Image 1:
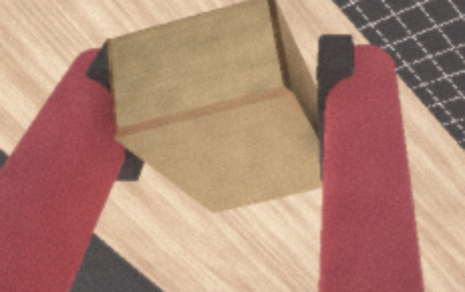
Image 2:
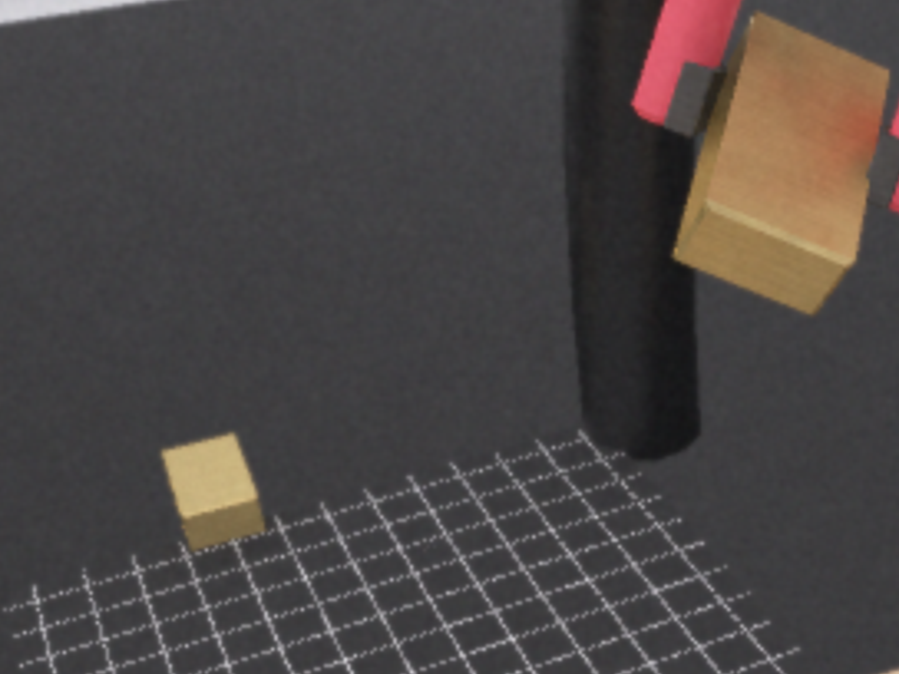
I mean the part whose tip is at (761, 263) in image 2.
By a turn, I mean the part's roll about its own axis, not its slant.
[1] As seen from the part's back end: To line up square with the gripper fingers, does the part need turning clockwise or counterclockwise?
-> clockwise

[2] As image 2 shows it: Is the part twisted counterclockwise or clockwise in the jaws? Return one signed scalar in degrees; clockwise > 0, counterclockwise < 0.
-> 12

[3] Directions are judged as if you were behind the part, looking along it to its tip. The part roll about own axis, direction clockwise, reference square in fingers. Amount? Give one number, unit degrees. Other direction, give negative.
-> -12

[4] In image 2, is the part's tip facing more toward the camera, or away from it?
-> toward
